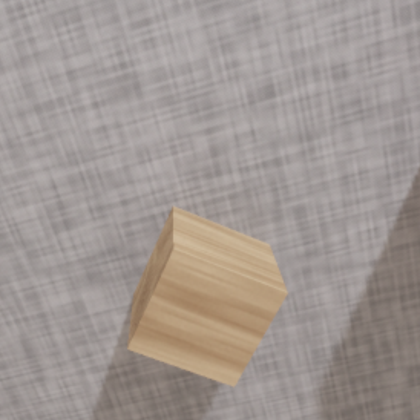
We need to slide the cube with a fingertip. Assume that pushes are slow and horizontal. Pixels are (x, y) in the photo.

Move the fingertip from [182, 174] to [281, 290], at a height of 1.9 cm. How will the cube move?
It slides, and turns clockwise by about 20° (seen from above).
